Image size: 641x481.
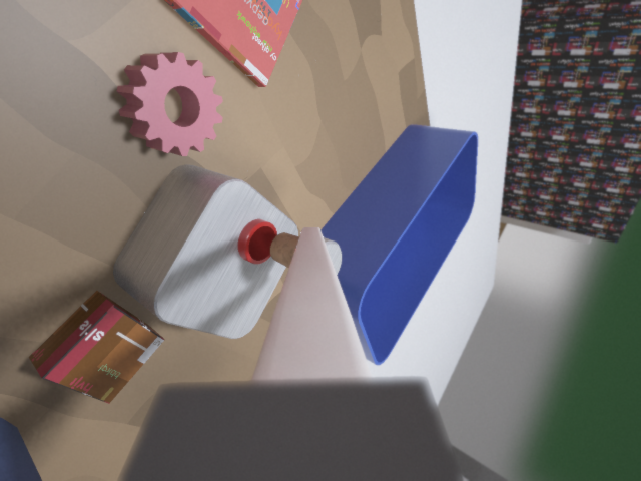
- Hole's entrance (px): (262, 243)
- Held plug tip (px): (281, 246)
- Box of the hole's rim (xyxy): [248, 226, 275, 260]
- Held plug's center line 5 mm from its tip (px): (288, 250)
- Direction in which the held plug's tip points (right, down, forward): [-0.75, -0.27, 0.60]
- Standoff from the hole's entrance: 2.2 mm
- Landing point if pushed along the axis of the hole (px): (278, 245)
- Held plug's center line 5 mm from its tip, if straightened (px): (289, 250)
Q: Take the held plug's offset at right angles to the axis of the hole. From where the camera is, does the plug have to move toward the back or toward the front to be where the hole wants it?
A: front
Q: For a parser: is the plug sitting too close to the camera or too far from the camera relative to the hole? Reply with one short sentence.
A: It is too far from the camera.
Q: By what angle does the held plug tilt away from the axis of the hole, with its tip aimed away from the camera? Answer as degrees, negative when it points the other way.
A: 2
